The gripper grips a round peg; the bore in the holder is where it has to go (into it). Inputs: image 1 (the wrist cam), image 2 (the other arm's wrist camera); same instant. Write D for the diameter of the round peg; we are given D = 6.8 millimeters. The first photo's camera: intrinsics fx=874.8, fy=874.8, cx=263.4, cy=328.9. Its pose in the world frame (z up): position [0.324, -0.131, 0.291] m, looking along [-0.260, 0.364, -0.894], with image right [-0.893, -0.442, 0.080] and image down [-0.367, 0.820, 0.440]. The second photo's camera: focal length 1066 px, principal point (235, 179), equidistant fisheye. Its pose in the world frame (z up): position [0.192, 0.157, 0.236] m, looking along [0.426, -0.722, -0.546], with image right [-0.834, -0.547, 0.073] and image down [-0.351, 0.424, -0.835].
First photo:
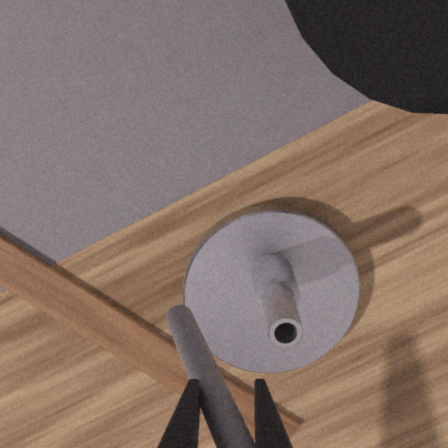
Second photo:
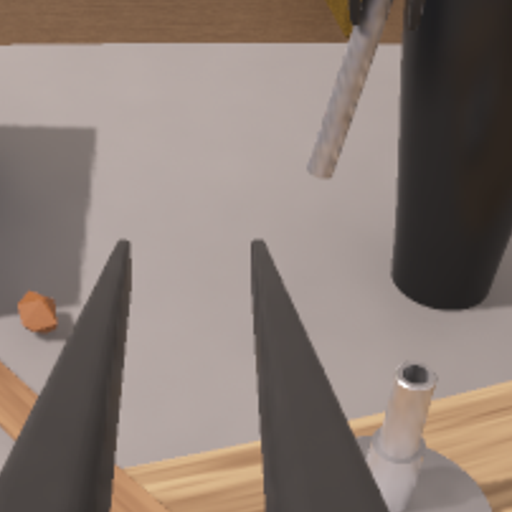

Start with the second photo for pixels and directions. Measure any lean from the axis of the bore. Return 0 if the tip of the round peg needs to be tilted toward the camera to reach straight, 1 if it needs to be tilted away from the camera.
1
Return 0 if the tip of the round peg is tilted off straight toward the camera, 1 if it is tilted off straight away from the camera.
0
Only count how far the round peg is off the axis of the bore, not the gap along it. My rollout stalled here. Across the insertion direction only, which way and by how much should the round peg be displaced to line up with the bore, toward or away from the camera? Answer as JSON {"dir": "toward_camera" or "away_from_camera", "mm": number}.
{"dir": "toward_camera", "mm": 22.5}
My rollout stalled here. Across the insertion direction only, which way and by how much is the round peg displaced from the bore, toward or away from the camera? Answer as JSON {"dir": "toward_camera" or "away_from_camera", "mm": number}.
{"dir": "away_from_camera", "mm": 22.5}
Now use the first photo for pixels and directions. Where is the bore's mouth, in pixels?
(285, 333)
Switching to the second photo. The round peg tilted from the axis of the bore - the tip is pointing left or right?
Left
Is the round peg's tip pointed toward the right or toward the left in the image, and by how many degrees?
Toward the left, 10°
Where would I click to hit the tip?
(319, 171)
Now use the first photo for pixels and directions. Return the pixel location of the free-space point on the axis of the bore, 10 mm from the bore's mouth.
(289, 348)
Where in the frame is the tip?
(179, 317)
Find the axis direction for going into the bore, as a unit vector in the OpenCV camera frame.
[-0.08, -0.44, 0.89]
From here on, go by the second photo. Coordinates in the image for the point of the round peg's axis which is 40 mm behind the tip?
(368, 27)
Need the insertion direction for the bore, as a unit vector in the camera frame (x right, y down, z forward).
[-0.07, 0.83, 0.55]
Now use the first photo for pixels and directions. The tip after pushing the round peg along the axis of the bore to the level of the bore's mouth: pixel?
(180, 257)
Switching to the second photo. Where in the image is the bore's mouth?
(416, 374)
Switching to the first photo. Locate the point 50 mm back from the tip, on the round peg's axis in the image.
(220, 411)
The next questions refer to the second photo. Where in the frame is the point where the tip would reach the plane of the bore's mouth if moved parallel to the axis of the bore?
(302, 296)
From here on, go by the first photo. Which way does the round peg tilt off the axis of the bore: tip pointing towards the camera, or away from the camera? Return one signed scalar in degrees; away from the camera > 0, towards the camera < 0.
2
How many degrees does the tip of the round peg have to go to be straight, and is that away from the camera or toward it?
2°, toward the camera
